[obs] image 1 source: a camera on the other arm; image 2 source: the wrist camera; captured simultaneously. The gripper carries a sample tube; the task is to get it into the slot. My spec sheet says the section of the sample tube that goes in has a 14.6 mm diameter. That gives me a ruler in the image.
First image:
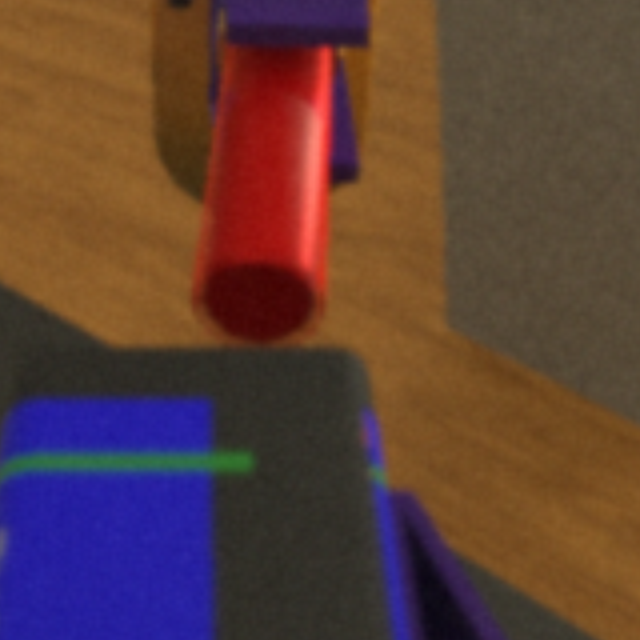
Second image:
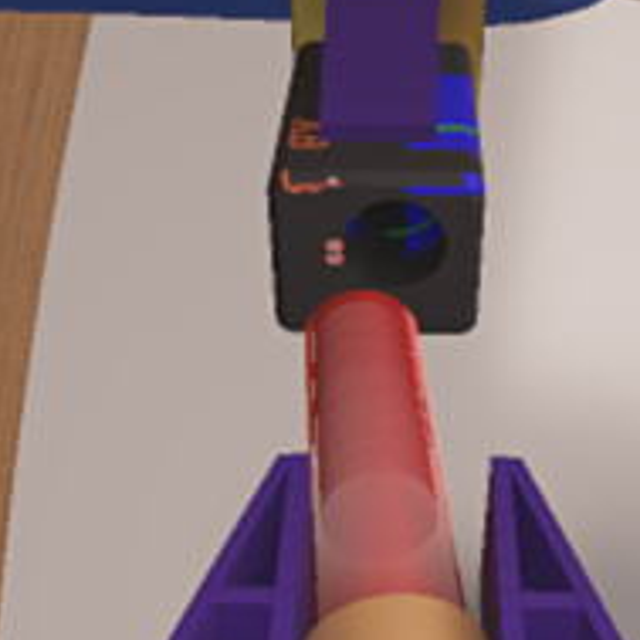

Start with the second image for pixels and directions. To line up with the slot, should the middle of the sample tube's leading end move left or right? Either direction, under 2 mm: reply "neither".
right
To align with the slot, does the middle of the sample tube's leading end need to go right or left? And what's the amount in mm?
right, 4 mm
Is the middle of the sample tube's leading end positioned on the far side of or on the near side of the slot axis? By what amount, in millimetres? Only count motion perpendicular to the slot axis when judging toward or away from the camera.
near side, 4 mm
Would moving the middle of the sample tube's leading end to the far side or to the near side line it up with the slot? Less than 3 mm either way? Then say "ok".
far side
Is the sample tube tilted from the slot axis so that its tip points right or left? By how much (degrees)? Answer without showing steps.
left, 5.1°
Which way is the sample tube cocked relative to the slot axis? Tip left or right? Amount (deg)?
left, 5.1°
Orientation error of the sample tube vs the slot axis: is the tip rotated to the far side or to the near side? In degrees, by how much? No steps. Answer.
far side, 5.0°
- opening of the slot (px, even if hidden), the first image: [225, 454]
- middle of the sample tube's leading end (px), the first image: [257, 309]
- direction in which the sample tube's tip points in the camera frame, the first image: [-0.09, 0.81, -0.59]
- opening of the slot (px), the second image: [394, 244]
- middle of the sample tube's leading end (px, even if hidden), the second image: [360, 335]
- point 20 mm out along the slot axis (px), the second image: [392, 320]
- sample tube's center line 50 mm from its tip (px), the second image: [389, 609]
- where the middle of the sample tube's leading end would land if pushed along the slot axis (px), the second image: [367, 221]
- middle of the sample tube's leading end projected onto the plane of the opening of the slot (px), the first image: [268, 488]
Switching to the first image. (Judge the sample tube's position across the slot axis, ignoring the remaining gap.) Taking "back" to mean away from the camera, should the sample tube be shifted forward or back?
forward
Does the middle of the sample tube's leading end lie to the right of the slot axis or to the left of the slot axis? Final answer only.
right
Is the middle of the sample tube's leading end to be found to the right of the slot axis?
yes
